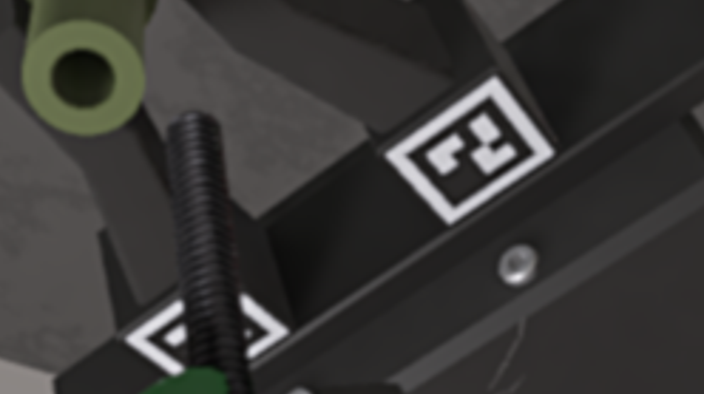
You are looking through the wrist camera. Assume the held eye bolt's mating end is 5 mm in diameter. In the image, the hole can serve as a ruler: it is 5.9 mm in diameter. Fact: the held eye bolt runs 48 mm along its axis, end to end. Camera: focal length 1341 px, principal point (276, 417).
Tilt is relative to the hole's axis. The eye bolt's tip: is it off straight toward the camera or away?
Toward, by 18°.
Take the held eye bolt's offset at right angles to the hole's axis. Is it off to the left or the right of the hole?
right
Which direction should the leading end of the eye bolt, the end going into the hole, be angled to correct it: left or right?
right
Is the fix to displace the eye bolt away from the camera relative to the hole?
Yes
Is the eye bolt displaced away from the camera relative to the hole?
No
